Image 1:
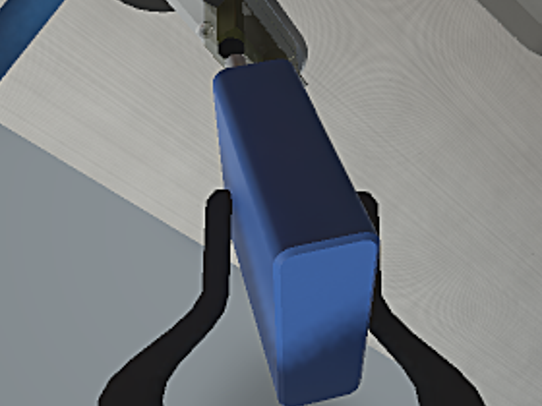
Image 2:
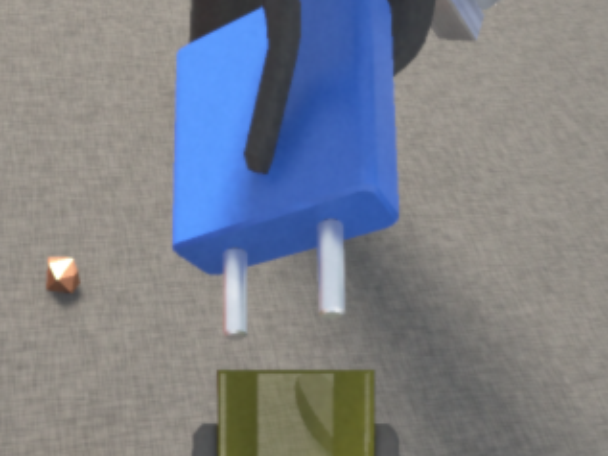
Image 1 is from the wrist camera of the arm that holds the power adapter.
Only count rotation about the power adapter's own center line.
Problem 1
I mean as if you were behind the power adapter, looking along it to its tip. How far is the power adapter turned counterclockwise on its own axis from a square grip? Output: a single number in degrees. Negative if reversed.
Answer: 3
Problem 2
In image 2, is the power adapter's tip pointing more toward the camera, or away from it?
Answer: toward
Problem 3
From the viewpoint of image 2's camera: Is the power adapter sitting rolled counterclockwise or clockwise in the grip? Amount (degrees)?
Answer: clockwise, 3°
